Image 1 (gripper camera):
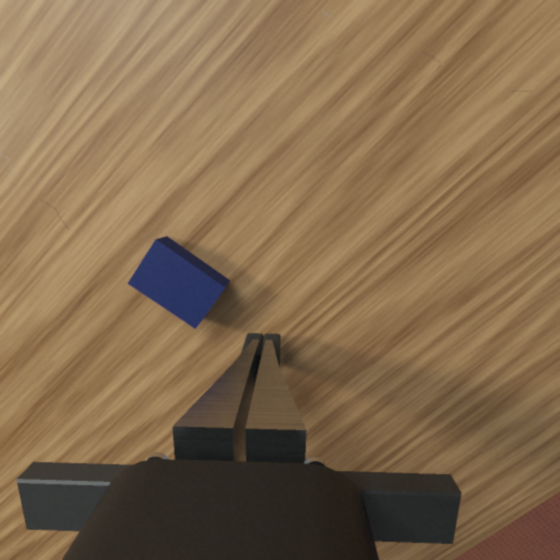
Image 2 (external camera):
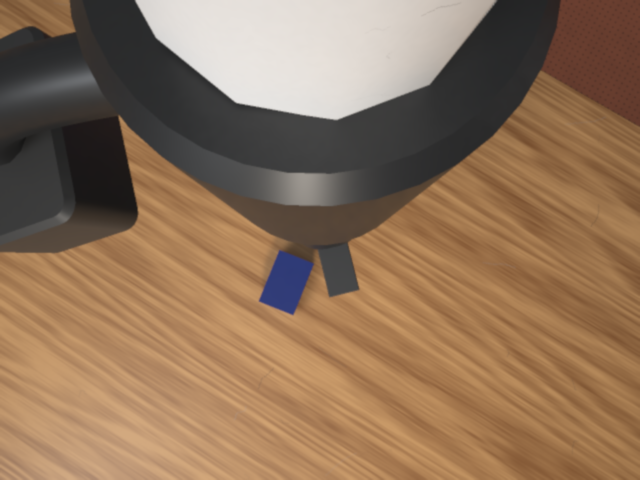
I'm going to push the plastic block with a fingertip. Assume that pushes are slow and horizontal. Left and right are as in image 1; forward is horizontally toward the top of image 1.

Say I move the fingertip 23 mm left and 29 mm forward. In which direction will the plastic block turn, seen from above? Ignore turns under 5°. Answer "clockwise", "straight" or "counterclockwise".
counterclockwise

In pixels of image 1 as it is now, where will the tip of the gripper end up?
[212, 288]

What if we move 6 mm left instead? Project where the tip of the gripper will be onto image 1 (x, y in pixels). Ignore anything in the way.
[251, 347]

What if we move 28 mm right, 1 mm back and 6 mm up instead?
[323, 356]

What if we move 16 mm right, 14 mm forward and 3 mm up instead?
[298, 323]

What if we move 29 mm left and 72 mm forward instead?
[192, 189]

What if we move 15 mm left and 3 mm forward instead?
[230, 341]
